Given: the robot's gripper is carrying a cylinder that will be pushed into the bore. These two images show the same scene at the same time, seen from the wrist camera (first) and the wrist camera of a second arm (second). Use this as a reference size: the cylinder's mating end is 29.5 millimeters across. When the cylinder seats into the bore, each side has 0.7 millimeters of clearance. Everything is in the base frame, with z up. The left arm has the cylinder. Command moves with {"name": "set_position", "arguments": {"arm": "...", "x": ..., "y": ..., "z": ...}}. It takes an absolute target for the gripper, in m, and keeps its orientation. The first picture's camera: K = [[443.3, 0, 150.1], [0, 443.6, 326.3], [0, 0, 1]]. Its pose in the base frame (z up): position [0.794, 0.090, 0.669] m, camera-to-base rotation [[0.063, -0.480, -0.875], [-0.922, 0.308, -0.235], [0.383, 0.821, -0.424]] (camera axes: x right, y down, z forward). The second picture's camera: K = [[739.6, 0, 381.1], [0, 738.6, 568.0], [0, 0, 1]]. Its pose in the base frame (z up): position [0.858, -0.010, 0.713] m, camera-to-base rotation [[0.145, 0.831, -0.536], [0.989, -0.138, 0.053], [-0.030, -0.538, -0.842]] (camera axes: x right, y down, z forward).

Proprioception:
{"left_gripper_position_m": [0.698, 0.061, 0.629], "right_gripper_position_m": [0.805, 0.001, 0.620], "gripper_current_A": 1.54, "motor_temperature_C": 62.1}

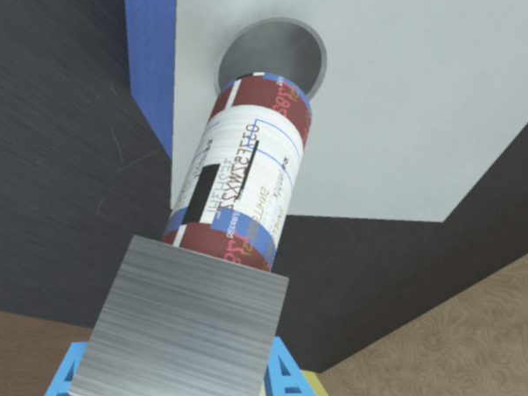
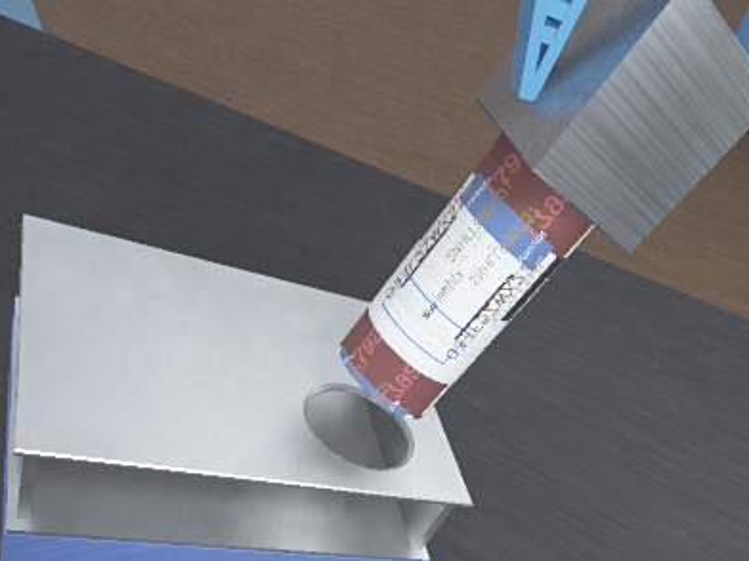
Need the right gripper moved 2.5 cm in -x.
{"name": "set_position", "arguments": {"arm": "right", "x": 0.780, "y": 0.001, "z": 0.620}}
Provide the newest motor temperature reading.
62.1 C
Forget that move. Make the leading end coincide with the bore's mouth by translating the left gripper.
{"name": "set_position", "arguments": {"arm": "left", "x": 0.703, "y": 0.053, "z": 0.617}}
